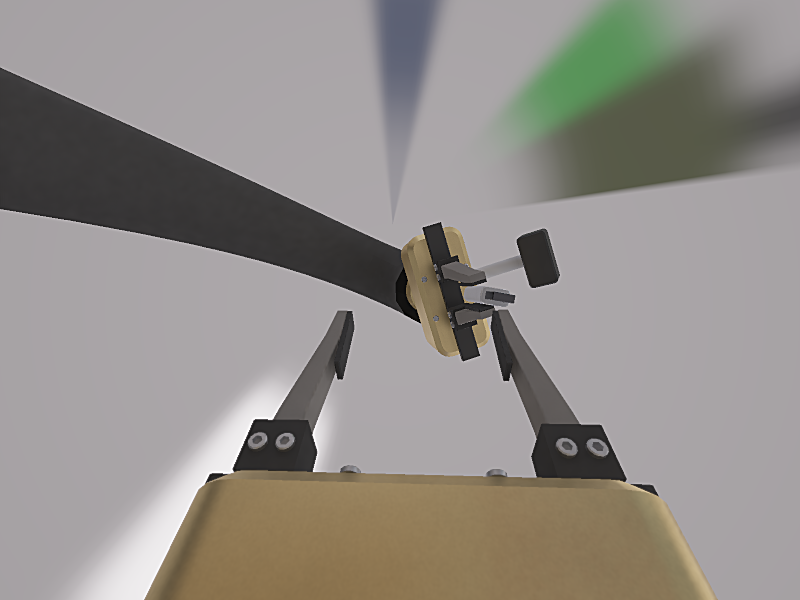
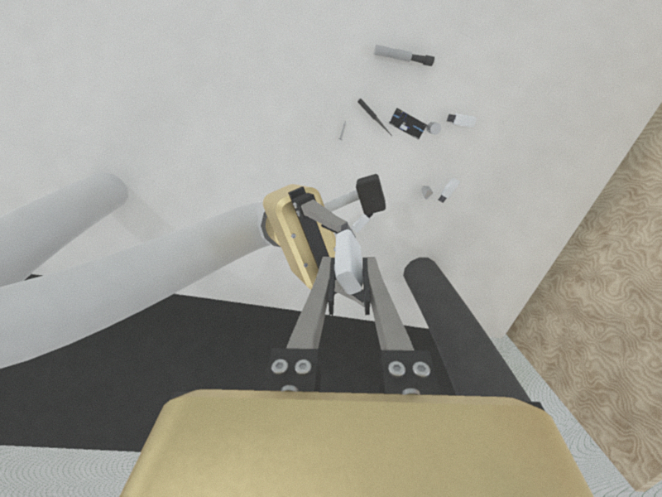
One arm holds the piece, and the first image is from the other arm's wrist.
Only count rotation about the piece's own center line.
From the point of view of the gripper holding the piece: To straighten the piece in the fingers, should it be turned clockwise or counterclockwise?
Clockwise
